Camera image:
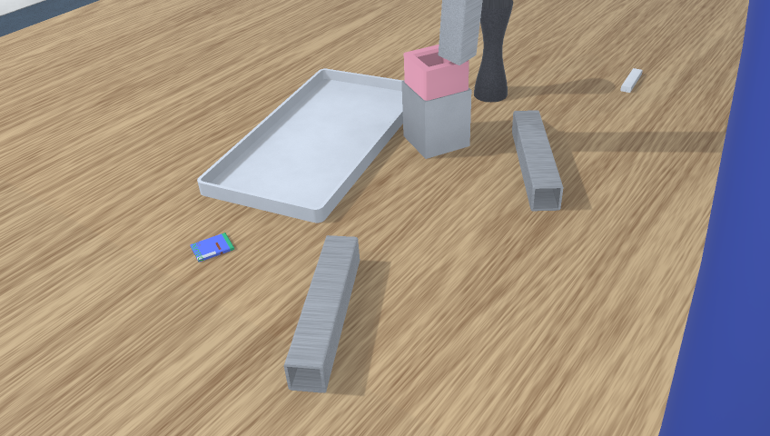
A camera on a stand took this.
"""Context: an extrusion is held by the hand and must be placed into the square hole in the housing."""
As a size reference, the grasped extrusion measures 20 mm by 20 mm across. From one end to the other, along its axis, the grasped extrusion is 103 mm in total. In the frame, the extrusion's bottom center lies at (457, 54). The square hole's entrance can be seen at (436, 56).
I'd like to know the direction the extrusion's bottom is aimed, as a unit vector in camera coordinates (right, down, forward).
[-0.01, 0.71, 0.70]

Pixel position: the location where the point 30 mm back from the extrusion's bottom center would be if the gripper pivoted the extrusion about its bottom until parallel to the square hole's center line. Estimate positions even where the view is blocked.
(457, 13)

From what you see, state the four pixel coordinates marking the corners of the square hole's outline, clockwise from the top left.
(416, 54), (441, 48), (455, 58), (429, 65)

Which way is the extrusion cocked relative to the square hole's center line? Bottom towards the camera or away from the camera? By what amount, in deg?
away, 7°

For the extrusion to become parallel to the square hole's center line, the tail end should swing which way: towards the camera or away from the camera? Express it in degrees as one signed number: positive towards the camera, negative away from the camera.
-7

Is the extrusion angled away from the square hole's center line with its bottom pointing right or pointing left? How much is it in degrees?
left, 4°

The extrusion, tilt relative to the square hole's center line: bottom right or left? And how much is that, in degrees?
left, 4°

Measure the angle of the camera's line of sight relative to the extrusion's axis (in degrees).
59°

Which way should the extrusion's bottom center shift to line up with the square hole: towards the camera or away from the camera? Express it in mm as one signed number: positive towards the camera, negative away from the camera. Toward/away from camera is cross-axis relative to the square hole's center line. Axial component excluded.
-10.1

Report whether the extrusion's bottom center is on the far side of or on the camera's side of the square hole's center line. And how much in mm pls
camera's side, 10.1 mm

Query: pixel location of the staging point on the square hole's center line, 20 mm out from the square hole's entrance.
(435, 30)

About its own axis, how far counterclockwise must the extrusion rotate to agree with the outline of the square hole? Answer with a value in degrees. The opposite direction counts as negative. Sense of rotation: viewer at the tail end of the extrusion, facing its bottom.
-22

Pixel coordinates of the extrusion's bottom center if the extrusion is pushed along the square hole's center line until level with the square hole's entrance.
(457, 62)

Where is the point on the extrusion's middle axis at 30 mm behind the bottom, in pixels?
(460, 16)
